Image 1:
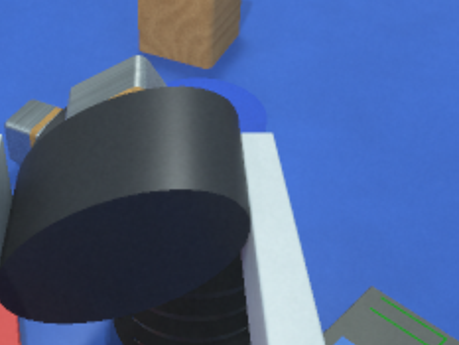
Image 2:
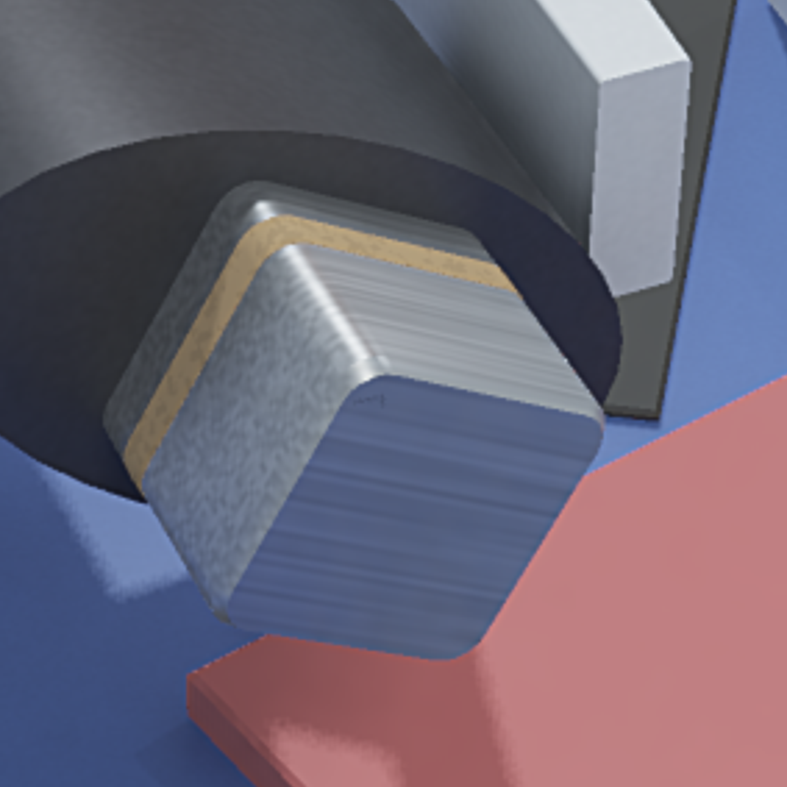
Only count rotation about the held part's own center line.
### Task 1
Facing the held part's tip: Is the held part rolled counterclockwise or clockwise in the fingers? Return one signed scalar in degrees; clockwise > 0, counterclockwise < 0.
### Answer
+31
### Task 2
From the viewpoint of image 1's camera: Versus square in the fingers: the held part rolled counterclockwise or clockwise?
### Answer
counterclockwise
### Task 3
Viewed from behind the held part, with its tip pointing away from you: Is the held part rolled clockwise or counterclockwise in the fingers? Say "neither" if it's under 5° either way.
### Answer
counterclockwise
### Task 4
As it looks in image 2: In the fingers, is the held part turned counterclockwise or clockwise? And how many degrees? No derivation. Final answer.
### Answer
clockwise, 31°
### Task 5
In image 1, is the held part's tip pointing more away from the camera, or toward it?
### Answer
away
